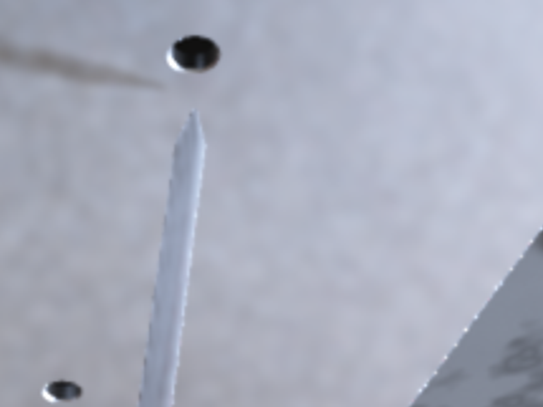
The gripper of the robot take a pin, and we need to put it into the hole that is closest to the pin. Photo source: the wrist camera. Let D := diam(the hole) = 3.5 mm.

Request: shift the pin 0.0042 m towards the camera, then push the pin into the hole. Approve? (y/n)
No. Swing the pin's back end 7.7° right, pivoting on its tip. Then make that move, and guide it straight in.
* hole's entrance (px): (194, 54)
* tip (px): (194, 109)
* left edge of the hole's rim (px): (170, 56)
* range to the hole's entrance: 11.7 cm
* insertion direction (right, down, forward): [-0.01, -0.83, 0.56]
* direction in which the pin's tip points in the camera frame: [0.12, -0.84, 0.53]
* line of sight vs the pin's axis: 48.8°
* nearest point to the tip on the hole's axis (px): (194, 70)
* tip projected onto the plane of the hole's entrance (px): (194, 94)
